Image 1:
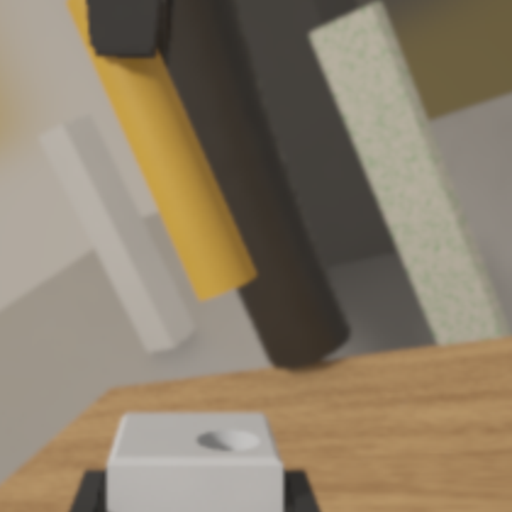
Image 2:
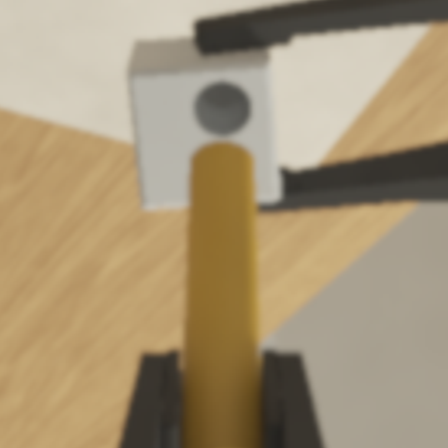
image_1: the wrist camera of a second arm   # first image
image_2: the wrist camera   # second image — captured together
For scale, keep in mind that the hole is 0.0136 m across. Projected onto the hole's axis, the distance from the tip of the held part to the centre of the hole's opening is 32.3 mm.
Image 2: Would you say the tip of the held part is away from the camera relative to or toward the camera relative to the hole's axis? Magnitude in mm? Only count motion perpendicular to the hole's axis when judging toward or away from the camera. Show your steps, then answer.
Image 2: tip at (222, 163), hole at (222, 109)
Image 1: tip at (227, 287), hole at (227, 440)
Let g be the gap along the axis, d the offset away from image 2's camera, and s the offset to the right in image 2
s ≈ 0.0 mm
In image 2 it looks 10.8 mm out along the axis: 0.33 g + 0.94 d = 10.8
In image 1 it looks 30.8 mm out along the axis: 0.95 g + 0.01 d - 0.31 s = 30.8
Solving: g = 32.4 mm, d = 0.1 mm
=> away, 0.1 mm

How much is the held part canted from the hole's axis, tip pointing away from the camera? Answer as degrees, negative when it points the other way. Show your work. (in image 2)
If it were straight, the held part would be seen about 22° from end-on
It's seen about 46° from end-on
Its back end leans 46 - 22 = 24° away from the camera, so its tip points toward the camera
=> -24
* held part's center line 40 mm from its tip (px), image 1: (148, 109)
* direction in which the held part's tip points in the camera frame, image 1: [0.41, 0.91, 0.06]
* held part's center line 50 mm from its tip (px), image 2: (221, 382)
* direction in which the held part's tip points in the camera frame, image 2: [0.00, -0.70, 0.71]
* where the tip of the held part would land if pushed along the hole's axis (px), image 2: (222, 109)
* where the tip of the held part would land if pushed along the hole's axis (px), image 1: (227, 440)
